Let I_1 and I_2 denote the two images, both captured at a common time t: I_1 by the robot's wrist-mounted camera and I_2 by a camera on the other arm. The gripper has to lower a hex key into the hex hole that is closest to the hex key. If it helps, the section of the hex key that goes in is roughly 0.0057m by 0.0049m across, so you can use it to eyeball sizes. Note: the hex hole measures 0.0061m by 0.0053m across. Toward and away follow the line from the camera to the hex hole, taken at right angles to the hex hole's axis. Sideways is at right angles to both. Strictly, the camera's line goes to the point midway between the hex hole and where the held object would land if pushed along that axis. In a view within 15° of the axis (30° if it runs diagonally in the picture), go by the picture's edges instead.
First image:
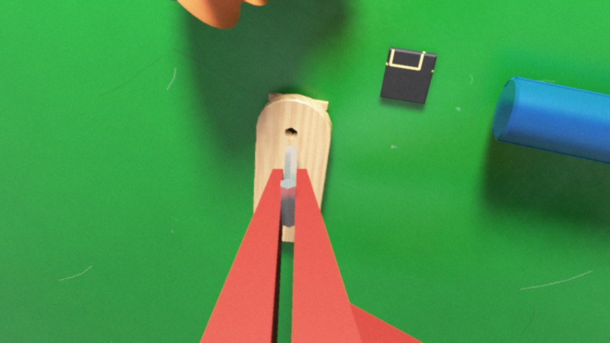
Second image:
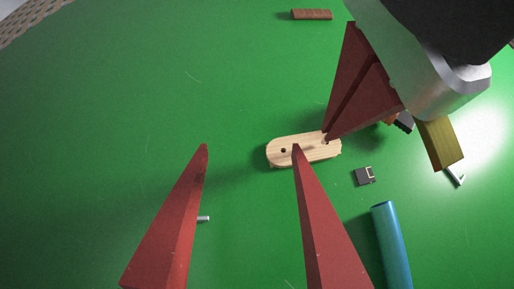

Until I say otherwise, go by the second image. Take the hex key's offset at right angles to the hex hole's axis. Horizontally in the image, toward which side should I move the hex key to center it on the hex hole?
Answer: The right.
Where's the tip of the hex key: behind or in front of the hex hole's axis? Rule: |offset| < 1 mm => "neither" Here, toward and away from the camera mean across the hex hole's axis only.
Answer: In front
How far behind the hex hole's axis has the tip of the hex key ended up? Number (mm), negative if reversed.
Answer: -4.5
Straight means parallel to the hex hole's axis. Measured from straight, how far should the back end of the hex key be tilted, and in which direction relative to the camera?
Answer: 8°, away from the camera
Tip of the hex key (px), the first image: (291, 150)
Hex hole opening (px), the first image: (291, 133)
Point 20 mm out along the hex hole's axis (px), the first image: (280, 160)
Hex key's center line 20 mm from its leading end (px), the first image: (290, 179)
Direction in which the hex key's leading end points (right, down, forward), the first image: [0.00, -0.59, 0.81]
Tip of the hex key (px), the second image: (323, 142)
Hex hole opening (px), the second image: (326, 142)
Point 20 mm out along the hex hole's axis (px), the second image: (331, 132)
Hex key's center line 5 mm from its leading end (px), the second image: (324, 140)
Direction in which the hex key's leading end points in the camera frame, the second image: [-0.02, 0.30, 0.95]
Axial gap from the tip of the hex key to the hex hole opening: 4.5 mm
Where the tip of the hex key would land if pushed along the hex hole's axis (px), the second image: (322, 144)
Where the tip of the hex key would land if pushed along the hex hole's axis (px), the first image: (293, 144)
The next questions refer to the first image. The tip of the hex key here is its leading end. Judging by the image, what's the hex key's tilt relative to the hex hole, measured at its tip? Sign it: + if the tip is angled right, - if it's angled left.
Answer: -10°
